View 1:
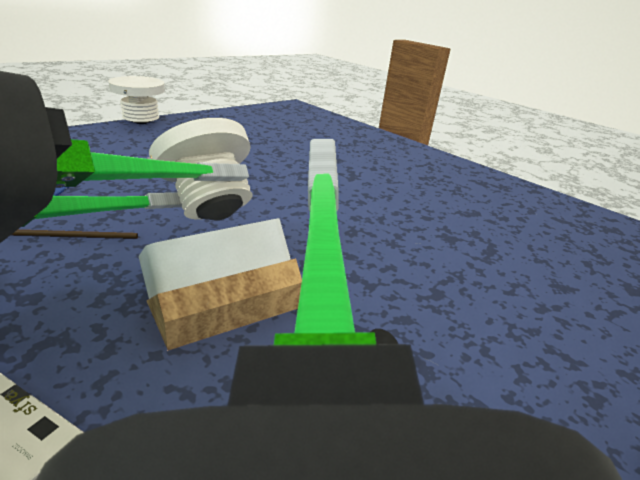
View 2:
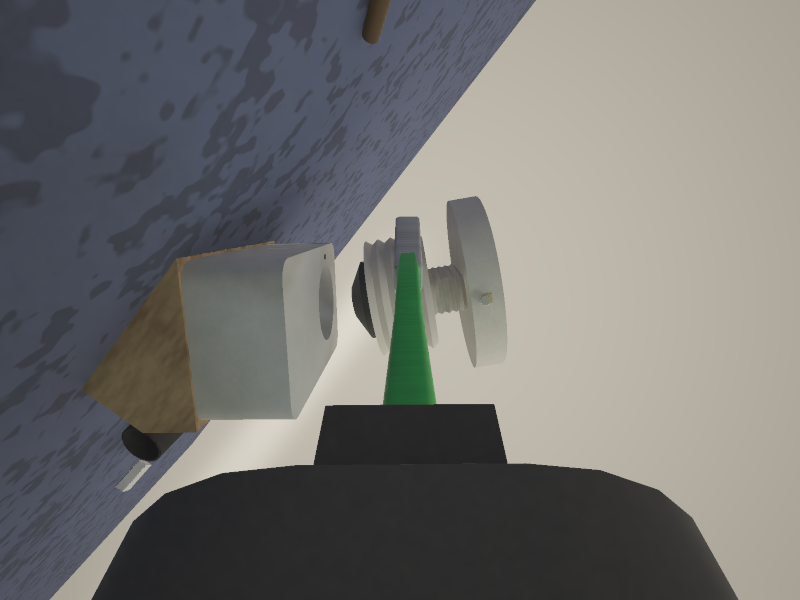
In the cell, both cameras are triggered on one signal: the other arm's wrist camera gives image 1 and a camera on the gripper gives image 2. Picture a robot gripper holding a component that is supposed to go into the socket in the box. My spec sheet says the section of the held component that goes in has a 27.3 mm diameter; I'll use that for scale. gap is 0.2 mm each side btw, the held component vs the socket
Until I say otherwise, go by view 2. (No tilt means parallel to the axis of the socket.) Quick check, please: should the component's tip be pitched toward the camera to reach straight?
Yes
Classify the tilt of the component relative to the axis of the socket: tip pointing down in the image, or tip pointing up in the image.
down
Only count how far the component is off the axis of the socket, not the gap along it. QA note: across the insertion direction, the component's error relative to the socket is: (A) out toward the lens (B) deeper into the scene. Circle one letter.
A
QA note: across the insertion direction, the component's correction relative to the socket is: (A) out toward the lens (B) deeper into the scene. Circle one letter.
B
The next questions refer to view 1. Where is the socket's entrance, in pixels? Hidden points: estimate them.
[236, 232]
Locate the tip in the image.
[223, 216]
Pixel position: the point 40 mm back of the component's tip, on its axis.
[202, 155]
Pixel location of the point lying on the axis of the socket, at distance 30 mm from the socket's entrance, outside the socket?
[223, 183]
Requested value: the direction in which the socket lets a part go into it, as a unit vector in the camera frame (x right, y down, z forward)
[0.27, 0.96, -0.07]
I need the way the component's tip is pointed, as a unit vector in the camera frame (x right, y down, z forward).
[0.35, 0.92, -0.19]
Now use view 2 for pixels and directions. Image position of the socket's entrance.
[326, 302]
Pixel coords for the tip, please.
[355, 301]
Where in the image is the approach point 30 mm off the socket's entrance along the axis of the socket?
[408, 301]
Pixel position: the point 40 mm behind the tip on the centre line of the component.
[467, 283]
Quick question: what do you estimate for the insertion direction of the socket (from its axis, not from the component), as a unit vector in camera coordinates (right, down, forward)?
[-1.00, 0.01, 0.01]
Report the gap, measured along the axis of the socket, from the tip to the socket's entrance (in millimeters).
11 mm
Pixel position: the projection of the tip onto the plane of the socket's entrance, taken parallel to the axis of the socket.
[324, 302]
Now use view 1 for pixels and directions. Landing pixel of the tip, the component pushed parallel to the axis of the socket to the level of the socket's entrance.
[227, 234]
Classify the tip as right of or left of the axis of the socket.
left
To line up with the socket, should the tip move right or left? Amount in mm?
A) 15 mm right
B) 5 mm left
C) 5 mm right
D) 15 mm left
C
